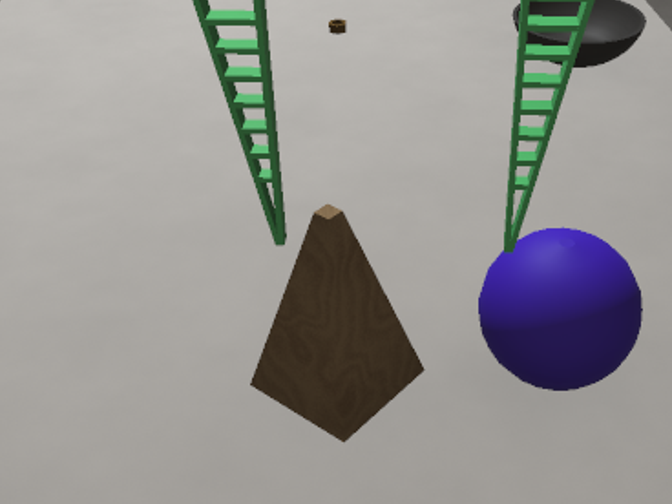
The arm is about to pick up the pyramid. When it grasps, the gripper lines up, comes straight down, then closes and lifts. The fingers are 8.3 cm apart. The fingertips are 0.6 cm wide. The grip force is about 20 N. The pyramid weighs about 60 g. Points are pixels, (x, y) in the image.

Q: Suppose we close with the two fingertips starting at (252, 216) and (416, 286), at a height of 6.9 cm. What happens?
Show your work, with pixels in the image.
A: Way in: clear.
The fingers overlap it by 1.8 cm from their tips.
Width at the pads: 1.7 cm
Once gripped, the pads press on it about 15° from head-on.
Weight: about 60 g
Center of mass: (335, 333), 0.0 cm horizontally from the middle of where it's gripped
The pads can hold that.
Answer: It's held firmly, and lifts cleanly.
